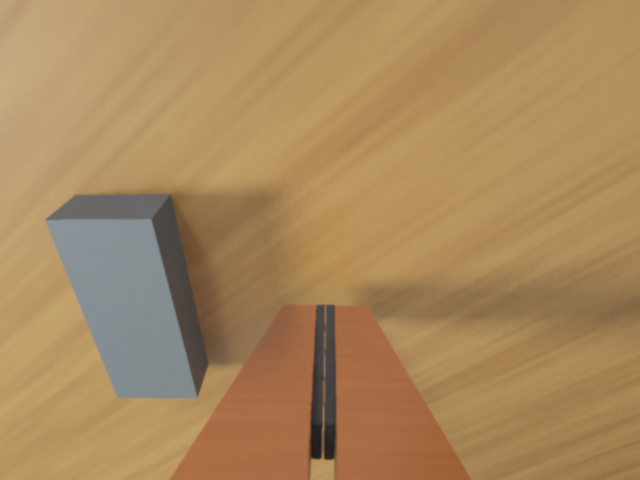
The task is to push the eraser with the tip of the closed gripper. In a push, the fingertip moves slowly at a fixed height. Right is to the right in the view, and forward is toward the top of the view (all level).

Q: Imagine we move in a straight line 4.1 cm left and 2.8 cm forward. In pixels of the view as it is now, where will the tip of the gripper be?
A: (125, 214)

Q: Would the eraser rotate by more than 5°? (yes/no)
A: yes

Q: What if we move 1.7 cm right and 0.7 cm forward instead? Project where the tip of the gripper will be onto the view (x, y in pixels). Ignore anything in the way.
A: (399, 298)
